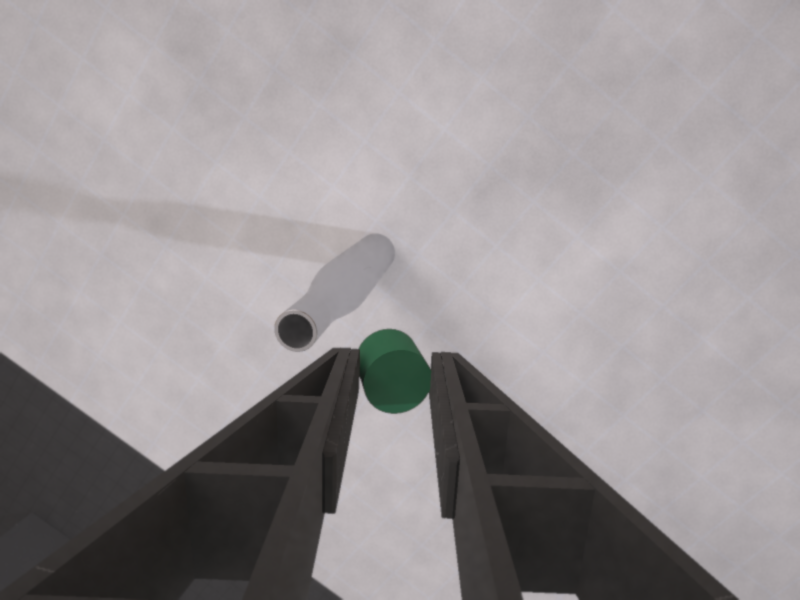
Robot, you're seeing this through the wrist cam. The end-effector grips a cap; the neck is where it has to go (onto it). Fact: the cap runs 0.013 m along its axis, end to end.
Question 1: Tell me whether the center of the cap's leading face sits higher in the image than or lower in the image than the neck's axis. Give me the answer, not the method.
Lower

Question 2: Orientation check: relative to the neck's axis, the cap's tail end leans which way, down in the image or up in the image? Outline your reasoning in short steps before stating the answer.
Leading end at (386, 357)
10 mm back along its center line: (395, 376)
If it were straight, that would be at (380, 374)
The difference has a component of 1.8 px down in the image
At about 4.3 px/mm, that's 1.8 / 4.3 = 0.4 mm
Its tail end leans asin(0.4 / 10) = 2° that way, so its leading end points up in the image
Answer: Down

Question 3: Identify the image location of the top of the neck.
(295, 331)

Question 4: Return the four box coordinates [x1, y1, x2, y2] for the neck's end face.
[274, 309, 317, 352]

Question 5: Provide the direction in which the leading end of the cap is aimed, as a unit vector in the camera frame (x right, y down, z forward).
[-0.21, -0.29, 0.93]

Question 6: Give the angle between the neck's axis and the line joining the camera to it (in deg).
26

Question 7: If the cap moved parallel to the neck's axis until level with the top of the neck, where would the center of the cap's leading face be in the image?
(391, 346)
